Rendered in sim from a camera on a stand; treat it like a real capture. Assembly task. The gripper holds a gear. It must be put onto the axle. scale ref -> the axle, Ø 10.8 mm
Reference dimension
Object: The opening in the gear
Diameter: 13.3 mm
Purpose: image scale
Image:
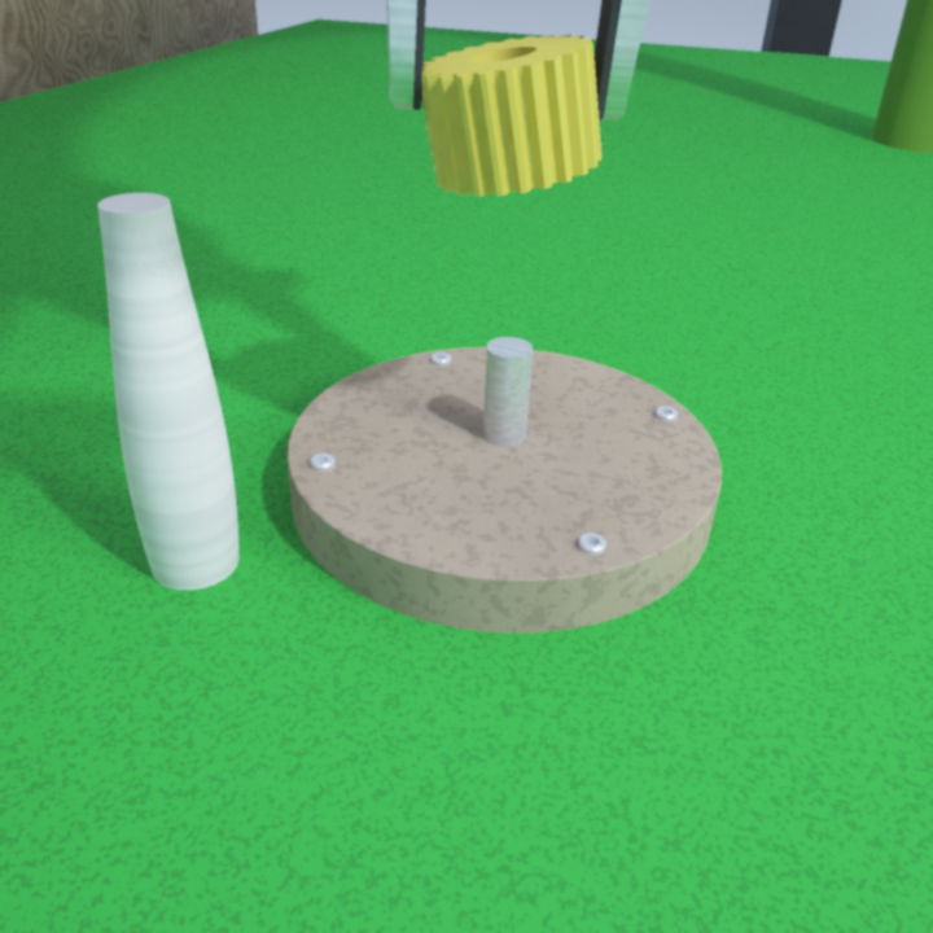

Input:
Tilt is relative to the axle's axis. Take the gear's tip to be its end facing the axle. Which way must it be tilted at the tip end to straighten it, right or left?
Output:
left
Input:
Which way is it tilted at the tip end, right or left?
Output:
right
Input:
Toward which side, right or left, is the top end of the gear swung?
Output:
left
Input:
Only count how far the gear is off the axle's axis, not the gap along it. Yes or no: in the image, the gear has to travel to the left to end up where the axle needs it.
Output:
No
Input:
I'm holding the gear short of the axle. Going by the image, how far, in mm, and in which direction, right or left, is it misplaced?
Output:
0.6 mm, left
